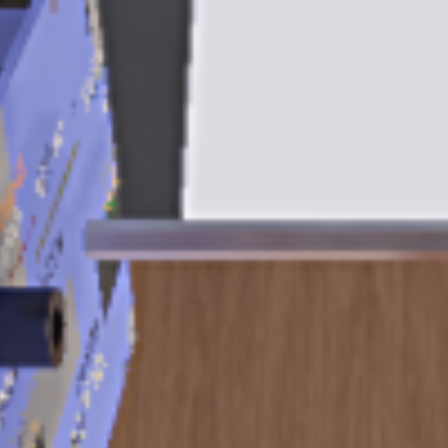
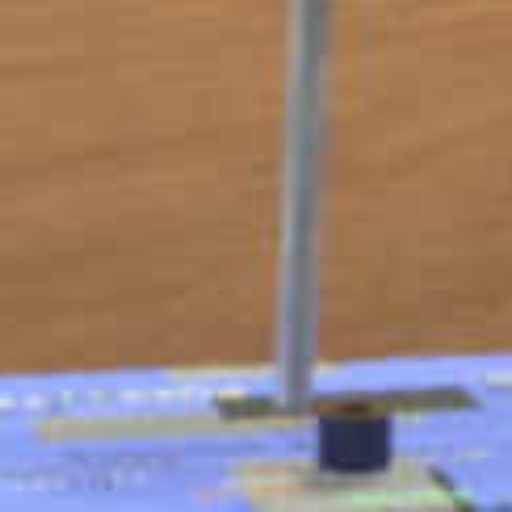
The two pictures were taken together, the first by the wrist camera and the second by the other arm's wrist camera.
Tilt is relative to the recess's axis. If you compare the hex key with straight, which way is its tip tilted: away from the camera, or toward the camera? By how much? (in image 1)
Away from the camera, 2.9 degrees

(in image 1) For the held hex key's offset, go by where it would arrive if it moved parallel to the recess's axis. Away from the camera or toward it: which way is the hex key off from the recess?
away

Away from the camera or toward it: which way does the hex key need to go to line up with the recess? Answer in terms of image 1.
toward

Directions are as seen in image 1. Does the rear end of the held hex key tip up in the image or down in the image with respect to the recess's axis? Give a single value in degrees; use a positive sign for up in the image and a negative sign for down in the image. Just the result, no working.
-0.2

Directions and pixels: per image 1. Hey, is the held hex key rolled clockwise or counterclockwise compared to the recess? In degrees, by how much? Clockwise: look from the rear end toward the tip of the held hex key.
Can't tell exactly from this view: somewhere between 9.0° clockwise and 19.0° counterclockwise. I'd look again from closer, or from another side.

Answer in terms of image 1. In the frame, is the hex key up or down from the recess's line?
It's up from the line in the frame.

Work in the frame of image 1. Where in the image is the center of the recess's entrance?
(57, 327)

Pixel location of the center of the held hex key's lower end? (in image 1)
(86, 239)

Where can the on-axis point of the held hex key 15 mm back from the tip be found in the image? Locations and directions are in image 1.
(264, 240)

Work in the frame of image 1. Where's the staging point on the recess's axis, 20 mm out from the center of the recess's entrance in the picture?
(300, 327)

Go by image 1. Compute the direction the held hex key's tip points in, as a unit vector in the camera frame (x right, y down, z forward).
[-1.00, 0.00, 0.05]

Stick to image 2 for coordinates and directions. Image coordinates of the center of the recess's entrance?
(354, 408)

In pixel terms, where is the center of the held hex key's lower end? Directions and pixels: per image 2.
(292, 404)

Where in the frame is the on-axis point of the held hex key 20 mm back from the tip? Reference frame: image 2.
(303, 173)

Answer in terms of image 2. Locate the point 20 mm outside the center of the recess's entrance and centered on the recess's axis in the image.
(354, 182)

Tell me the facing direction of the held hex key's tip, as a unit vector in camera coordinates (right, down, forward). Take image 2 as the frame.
[-0.07, 0.94, 0.33]

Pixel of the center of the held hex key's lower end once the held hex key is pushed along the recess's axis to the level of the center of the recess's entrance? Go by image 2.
(292, 425)

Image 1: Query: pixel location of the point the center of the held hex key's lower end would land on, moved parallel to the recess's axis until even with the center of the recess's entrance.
(65, 239)

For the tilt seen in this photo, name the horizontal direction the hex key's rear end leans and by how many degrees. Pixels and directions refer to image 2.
Right, 2.7°

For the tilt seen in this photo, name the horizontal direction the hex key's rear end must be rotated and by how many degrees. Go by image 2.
Left, 2.7°
